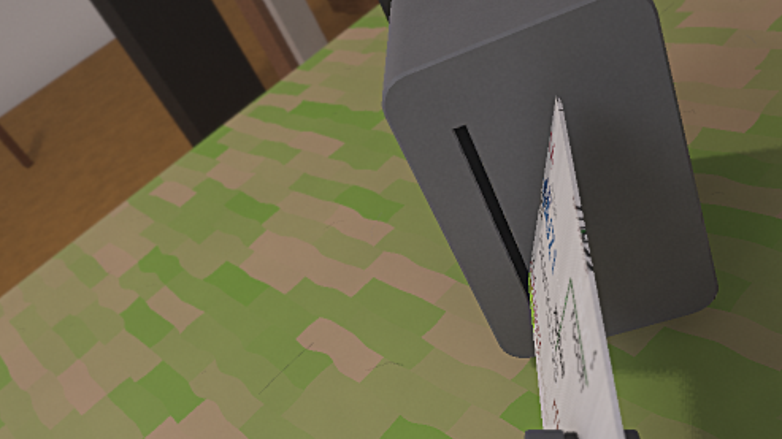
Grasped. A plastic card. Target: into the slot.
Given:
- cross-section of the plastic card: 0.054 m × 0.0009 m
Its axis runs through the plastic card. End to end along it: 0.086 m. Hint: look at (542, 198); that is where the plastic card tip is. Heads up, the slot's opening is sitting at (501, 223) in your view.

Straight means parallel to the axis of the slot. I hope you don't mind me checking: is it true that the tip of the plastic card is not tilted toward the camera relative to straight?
No
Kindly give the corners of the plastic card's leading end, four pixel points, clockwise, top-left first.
(555, 101), (559, 101), (532, 276), (528, 276)
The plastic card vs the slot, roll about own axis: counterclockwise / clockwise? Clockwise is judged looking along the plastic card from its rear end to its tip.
clockwise
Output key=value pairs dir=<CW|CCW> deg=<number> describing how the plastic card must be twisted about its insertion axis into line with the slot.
dir=CCW deg=23
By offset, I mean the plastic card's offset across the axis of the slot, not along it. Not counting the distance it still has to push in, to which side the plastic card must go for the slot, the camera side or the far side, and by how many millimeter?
To the far side, 7.0 mm.
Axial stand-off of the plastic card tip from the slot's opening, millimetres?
2.5 mm
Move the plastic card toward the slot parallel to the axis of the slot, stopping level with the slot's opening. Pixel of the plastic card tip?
(541, 192)
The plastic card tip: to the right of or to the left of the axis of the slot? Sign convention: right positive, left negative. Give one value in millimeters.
+10.4
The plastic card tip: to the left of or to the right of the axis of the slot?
right
